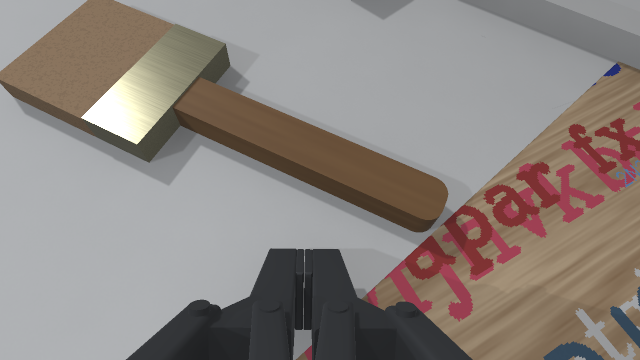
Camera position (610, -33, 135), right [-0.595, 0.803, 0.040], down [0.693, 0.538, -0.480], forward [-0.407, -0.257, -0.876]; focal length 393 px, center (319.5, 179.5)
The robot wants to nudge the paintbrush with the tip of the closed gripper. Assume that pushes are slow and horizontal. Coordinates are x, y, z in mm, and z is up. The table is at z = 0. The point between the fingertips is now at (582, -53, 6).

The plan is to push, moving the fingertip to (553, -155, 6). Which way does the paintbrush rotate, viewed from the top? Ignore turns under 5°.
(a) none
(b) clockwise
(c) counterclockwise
a
